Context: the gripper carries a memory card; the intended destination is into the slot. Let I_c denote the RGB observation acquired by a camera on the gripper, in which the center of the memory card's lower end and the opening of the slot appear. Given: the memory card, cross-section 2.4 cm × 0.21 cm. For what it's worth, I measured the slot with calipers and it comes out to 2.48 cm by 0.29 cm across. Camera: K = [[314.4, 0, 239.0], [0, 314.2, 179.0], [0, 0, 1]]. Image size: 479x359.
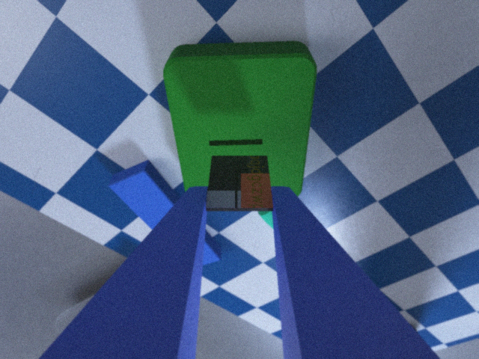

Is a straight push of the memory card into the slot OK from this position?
No. Move the memory card 2 mm to the left. Then guide it straight in.
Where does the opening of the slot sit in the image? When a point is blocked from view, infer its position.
(235,142)
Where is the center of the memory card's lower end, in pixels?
(239,157)
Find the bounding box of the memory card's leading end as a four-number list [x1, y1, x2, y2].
[211, 155, 267, 159]
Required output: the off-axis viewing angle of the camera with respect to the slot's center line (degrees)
33
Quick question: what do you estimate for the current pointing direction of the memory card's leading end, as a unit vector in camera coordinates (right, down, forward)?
[0.00, -0.64, 0.77]
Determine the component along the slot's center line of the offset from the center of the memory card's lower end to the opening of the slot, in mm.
11
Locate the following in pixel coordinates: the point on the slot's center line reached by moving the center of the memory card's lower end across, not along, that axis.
(235,156)
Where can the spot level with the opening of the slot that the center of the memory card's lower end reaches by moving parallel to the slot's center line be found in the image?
(239,143)
